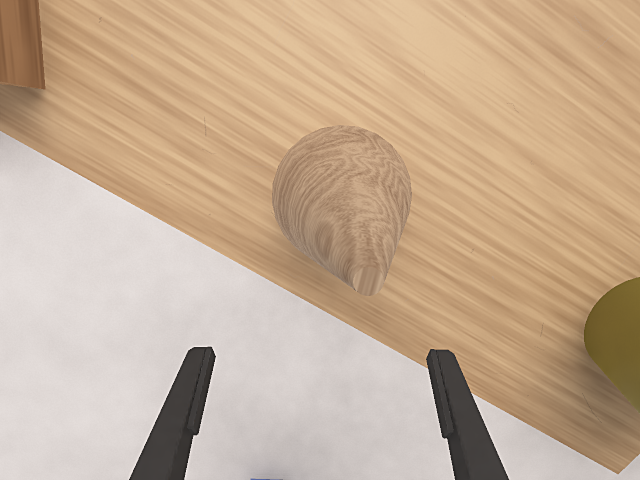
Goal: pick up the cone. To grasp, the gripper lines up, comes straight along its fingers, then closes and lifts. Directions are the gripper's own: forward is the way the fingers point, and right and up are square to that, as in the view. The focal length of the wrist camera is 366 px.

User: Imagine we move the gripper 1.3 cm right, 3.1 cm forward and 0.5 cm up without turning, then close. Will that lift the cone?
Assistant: No.
